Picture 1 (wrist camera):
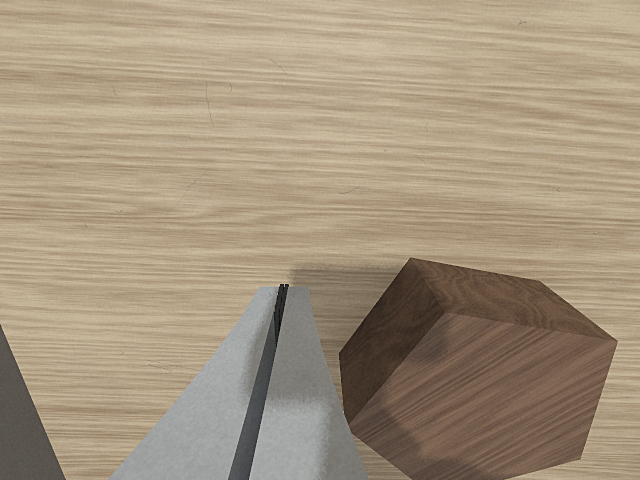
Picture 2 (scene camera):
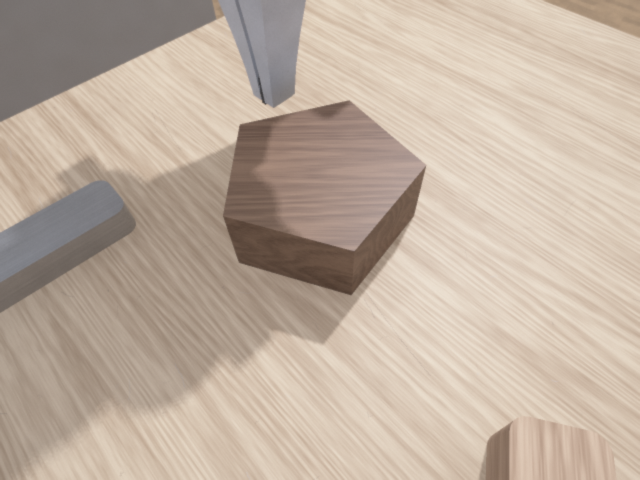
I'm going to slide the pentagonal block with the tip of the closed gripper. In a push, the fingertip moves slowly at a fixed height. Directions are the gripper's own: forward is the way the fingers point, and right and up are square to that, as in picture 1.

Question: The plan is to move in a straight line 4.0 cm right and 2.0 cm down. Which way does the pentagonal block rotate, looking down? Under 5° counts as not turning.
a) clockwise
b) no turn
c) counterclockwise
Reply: b
